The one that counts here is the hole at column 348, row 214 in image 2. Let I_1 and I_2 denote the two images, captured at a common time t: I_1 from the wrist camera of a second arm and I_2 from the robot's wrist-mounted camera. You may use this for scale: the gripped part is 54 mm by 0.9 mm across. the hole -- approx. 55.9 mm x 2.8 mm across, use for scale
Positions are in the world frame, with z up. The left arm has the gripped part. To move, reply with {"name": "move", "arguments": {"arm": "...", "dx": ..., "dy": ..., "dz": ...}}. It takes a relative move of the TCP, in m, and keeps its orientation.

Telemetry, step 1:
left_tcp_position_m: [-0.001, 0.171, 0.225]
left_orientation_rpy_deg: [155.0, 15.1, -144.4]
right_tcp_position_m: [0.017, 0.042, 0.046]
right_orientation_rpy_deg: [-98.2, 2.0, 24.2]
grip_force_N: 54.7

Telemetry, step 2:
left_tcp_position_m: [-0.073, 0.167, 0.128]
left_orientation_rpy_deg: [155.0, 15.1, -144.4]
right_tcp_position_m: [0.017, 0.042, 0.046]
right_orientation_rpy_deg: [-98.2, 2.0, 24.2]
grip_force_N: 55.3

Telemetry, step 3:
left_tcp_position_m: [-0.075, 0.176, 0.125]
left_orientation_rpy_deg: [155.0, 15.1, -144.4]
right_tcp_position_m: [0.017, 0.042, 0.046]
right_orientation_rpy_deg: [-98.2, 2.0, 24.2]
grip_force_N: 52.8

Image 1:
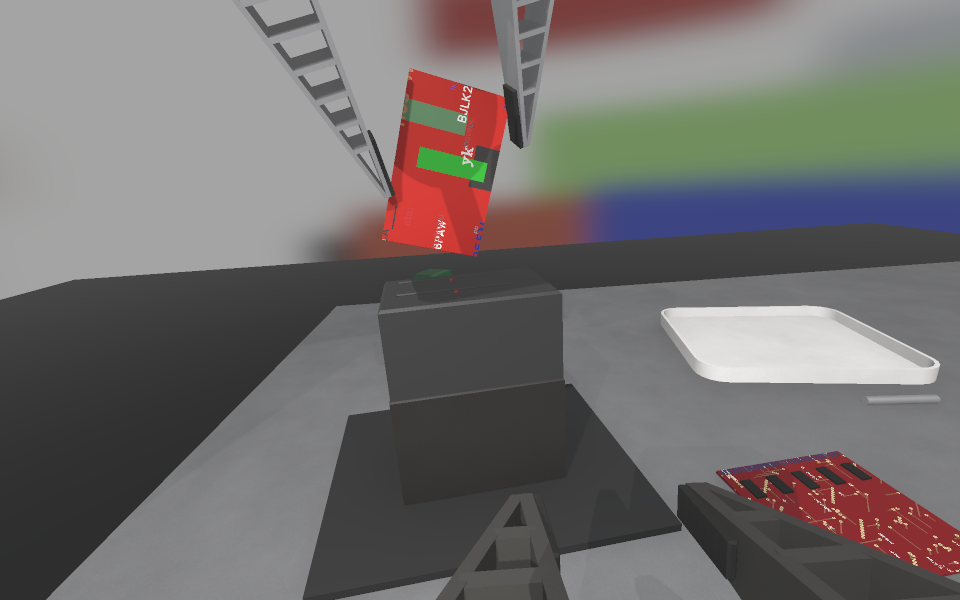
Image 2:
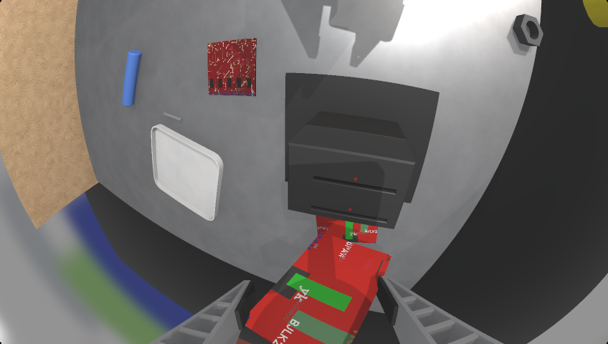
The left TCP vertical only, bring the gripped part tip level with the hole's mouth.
{"name": "move", "arguments": {"arm": "left", "dx": 0.000, "dy": 0.000, "dz": -0.015}}
